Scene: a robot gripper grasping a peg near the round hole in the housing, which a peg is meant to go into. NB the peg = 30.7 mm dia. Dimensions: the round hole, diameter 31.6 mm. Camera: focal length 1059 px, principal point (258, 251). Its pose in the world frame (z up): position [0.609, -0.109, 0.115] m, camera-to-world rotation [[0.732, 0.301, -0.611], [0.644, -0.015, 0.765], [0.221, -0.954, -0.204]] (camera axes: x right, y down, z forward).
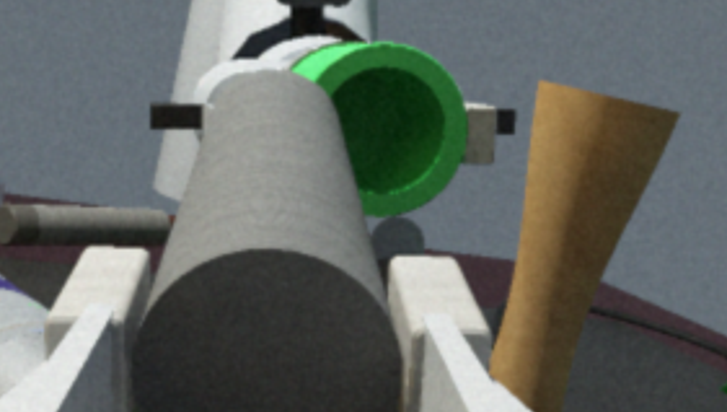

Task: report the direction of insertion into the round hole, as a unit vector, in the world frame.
[-0.71, 0.70, -0.05]
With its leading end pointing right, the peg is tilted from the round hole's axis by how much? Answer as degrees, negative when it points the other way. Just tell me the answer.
+6
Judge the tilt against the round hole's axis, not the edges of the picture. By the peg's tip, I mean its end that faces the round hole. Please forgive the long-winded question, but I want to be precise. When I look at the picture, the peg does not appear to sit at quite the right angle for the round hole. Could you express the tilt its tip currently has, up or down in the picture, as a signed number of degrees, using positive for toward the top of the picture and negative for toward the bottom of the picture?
+8°
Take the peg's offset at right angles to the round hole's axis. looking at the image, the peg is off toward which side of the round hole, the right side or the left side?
the left side
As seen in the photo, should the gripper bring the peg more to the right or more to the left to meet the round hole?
It should bring it more to the right.
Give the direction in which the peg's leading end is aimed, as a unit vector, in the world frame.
[-0.66, 0.74, 0.11]
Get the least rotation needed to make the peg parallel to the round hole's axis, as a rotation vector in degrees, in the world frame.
[-7, -6, 4]
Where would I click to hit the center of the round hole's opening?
(383, 131)
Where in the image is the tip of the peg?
(273, 135)
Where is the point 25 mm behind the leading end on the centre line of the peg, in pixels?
(272, 160)
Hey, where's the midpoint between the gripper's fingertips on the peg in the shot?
(268, 305)
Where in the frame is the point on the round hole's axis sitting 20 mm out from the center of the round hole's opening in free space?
(400, 136)
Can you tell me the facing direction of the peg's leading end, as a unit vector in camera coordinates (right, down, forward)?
[0.02, -0.31, 0.95]
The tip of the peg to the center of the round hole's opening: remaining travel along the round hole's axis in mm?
Hard to tell when looking along the axis: probably 0 to 27 mm. A look from the side would settle it.
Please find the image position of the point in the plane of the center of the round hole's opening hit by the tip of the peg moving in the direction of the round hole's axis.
(267, 130)
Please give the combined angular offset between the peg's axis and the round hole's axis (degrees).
10°
